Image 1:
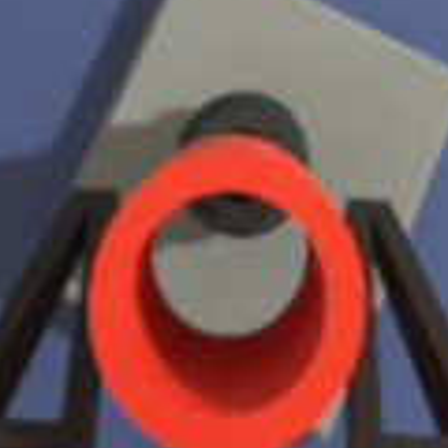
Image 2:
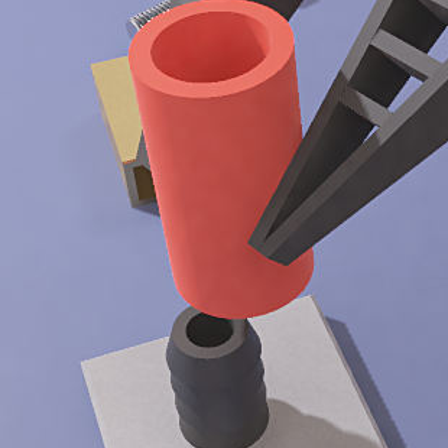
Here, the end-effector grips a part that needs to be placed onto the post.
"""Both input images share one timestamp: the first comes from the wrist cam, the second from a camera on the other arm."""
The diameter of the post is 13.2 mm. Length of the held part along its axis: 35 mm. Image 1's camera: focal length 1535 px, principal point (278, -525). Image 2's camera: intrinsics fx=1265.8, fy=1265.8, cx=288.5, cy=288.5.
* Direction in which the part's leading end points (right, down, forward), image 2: [0.08, 0.69, 0.72]
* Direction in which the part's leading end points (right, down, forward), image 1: [-0.02, 0.37, 0.93]
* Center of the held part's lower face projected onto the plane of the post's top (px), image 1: (232, 240)
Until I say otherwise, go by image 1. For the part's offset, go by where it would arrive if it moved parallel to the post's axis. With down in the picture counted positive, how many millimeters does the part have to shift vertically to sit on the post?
-6 mm
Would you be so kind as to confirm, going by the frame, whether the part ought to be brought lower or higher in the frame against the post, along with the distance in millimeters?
Higher, 6 mm
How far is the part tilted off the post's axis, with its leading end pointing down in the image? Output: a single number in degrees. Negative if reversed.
0
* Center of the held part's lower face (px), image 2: (243, 268)
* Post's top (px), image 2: (210, 328)
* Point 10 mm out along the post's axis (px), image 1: (236, 171)
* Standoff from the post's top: 7 mm
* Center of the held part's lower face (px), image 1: (229, 248)
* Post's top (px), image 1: (240, 166)
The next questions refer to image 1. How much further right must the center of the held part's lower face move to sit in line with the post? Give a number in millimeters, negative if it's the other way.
1
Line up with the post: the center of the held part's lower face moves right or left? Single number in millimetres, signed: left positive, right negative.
-1
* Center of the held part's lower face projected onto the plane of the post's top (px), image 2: (248, 305)
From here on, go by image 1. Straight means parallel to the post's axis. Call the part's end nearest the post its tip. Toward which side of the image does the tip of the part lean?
Left
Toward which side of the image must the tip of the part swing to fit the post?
Right
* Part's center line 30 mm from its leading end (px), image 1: (227, 290)
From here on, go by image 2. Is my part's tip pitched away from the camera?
No.
